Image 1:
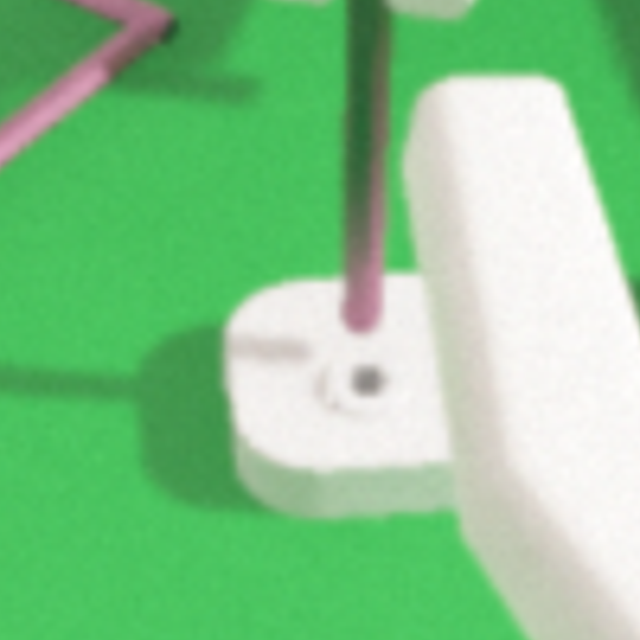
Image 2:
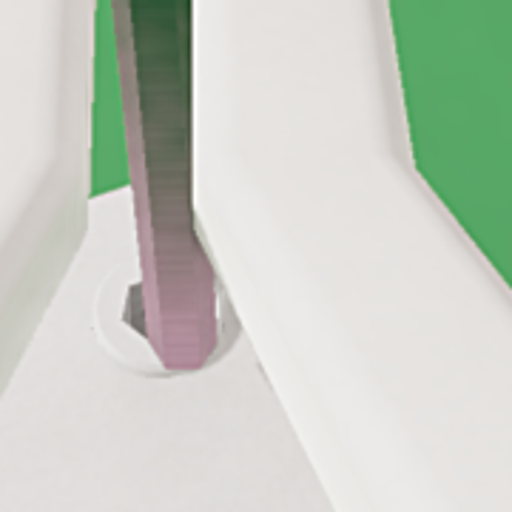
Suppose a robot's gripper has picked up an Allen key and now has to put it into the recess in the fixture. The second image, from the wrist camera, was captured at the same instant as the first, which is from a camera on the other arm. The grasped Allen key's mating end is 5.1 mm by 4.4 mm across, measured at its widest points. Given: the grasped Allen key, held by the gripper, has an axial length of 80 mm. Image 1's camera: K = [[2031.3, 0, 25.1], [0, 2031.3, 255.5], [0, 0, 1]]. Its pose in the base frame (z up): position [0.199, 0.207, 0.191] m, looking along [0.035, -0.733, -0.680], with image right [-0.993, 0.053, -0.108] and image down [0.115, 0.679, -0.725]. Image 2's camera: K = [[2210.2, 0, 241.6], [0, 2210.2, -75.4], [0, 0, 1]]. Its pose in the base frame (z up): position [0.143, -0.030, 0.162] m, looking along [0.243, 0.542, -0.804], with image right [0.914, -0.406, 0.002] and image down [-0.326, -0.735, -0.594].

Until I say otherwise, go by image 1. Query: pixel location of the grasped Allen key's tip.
(361, 324)
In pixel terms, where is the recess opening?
(367, 380)
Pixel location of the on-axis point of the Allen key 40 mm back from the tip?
(368, 64)
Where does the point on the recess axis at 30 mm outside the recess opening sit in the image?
(369, 193)
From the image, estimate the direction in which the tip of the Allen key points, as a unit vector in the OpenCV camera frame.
[0.10, 0.71, 0.69]
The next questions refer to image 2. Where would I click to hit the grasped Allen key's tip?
(183, 344)
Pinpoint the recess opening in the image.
(158, 307)
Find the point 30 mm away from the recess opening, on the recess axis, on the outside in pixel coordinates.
(144, 96)
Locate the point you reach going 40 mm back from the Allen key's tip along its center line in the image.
(158, 32)
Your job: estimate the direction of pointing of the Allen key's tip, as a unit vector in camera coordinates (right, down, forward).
[0.02, 0.60, 0.80]
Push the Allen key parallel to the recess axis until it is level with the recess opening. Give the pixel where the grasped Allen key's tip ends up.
(184, 369)
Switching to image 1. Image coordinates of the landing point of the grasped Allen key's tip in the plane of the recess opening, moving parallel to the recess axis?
(361, 348)
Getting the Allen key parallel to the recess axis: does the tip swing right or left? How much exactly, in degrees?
right, 1°
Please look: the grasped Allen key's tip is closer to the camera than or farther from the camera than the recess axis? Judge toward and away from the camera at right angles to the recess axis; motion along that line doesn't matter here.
farther
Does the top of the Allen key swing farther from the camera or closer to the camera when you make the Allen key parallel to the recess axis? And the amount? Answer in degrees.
farther, 1°
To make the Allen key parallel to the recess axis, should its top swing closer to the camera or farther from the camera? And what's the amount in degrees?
farther, 1°
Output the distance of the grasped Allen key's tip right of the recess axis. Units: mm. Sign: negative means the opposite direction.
-0.8
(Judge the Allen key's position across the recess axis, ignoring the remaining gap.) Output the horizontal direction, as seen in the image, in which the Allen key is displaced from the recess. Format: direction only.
left
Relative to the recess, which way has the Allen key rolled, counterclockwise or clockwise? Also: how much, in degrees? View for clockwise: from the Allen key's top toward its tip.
clockwise, 20°
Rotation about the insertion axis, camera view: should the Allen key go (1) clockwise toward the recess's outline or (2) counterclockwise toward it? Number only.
2
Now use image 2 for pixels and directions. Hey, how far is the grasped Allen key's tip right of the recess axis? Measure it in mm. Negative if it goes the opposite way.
1.7
